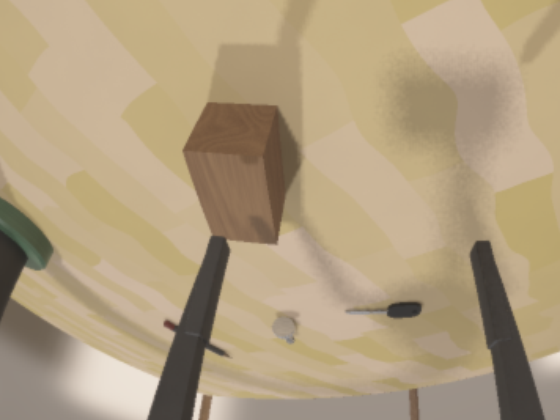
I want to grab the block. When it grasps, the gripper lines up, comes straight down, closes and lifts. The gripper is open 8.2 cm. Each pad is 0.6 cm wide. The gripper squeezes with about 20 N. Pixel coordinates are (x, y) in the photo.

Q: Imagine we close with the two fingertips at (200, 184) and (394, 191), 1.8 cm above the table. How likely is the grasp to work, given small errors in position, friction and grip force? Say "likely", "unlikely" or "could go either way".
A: likely
